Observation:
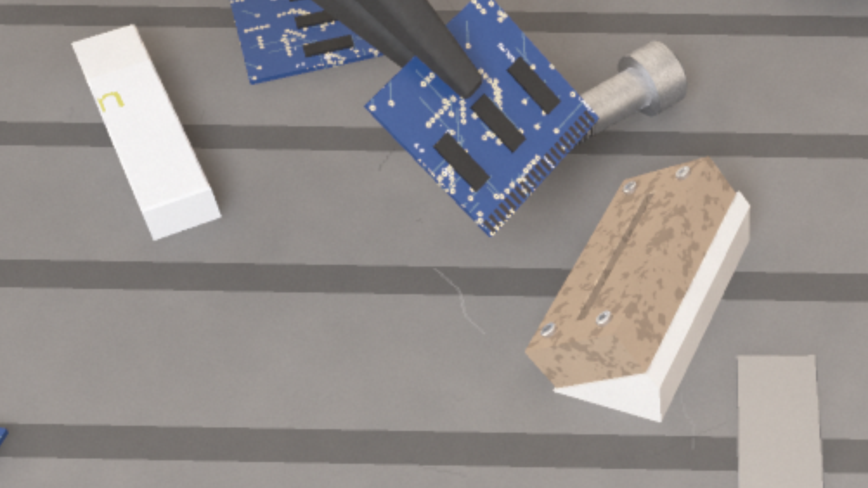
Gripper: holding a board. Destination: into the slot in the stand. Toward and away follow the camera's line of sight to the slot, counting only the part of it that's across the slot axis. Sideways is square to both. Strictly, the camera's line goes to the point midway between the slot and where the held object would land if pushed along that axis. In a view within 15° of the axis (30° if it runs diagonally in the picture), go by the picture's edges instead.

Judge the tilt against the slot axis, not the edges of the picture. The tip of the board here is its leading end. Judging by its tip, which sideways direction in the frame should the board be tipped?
Left
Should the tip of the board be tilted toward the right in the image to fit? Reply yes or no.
no
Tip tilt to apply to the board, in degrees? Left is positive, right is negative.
+4°
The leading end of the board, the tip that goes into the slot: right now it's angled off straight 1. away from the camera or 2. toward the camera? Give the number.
2
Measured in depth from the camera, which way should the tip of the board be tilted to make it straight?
Away from the camera
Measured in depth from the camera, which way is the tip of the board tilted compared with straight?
Toward the camera
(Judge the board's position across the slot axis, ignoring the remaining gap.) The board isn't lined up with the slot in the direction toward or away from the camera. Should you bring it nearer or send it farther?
Nearer
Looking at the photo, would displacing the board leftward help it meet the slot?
No
